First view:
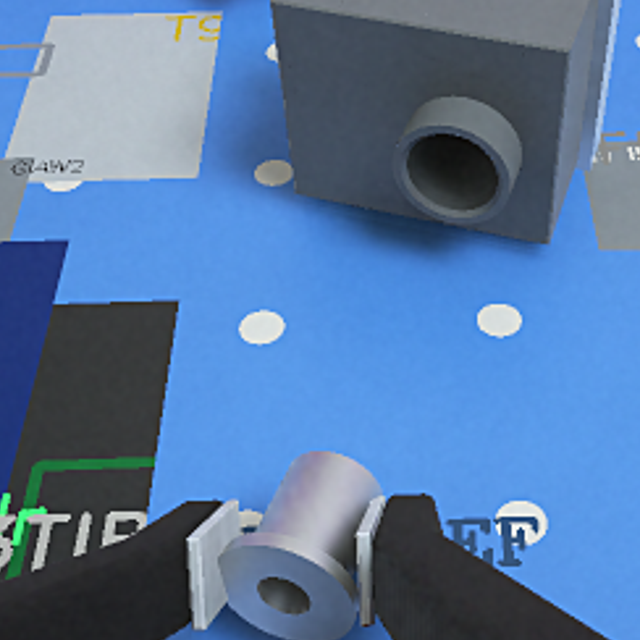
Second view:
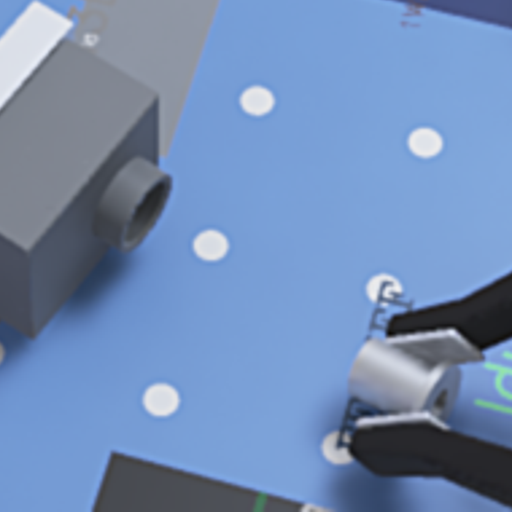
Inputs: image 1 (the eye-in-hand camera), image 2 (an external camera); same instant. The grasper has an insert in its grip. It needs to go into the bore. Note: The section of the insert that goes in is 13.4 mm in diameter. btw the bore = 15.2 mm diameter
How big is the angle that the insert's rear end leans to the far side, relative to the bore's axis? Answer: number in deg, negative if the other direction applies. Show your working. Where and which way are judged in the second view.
If it were straight, the insert would be seen about 78° from end-on
It's seen about 70° from end-on
Its rear end leans 78 - 70 = 8° to the near side, so its leading end points to the far side
Answer: -8
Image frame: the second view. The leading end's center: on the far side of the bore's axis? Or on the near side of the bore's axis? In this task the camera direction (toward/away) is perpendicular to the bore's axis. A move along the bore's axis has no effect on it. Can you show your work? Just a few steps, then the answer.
The second view: leading end at (364, 366), bore at (146, 213)
The first view: leading end at (335, 487), bore at (450, 176)
Let g be the gap along the axis, d the offset away from the second view's camera, and s the offset downward in the second view
s ≈ 3.1 mm
In the second view it looks 55.8 mm out along the axis: 0.96 g + 0.29 d = 55.8
In the first view it looks 2.7 mm across the axis (right is positive): 0.68 d - 0.73 s = 2.7
Solving: g = 55.9 mm, d = 7.3 mm
Answer: far side
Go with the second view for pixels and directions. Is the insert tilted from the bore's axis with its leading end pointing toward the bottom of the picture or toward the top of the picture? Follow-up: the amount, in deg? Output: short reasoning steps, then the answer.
Leading end at (364, 366)
10 mm back along its center line: (404, 386)
If it were straight, that would be at (404, 390)
The difference has a component of 3.8 px toward the top of the picture
At about 4.78 px/mm, that's 3.8 / 4.78 = 0.8 mm
Its rear end leans asin(0.8 / 10) = 5° that way, so its leading end points toward the bottom of the picture
Answer: 5° down
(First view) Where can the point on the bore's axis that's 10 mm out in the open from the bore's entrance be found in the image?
(432, 217)
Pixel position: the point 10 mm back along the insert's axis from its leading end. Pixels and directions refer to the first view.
(308, 543)
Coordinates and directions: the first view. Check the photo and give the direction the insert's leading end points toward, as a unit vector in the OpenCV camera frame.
[0.27, -0.64, 0.72]
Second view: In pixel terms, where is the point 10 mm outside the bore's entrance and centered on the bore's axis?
(184, 237)
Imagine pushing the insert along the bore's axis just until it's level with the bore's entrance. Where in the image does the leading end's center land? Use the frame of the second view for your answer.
(147, 231)
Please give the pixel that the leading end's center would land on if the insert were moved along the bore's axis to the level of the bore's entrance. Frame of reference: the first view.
(451, 214)
